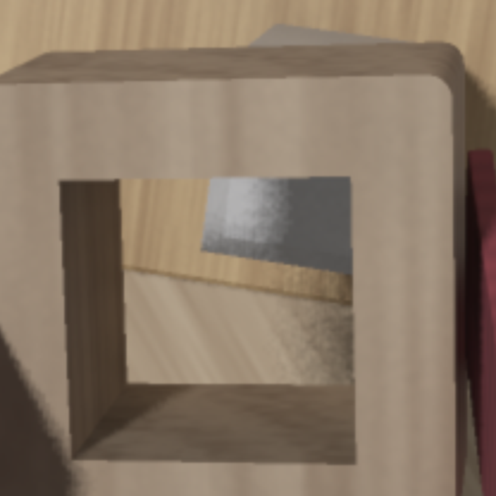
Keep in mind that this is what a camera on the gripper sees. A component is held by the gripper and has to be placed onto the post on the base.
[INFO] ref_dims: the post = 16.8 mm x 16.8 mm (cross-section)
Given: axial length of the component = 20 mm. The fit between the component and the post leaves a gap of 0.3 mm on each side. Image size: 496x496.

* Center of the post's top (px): (305, 175)
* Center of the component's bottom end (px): (248, 259)
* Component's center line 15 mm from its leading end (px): (218, 305)
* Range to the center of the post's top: 19.9 cm
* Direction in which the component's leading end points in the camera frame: [0.22, -0.20, 0.95]

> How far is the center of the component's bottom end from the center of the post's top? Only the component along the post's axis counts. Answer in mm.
Can't tell exactly from nearly end-on: roughly 33 to 54 mm. A side view would help.
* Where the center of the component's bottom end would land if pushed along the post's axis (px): (312, 164)

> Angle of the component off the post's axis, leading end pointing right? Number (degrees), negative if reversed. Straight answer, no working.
0.0

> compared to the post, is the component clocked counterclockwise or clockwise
counterclockwise

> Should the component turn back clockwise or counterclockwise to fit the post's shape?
clockwise

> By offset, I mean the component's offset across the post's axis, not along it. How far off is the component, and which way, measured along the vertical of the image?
1.0 mm toward the top

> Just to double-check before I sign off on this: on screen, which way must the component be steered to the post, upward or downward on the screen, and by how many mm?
Downward, 1.0 mm
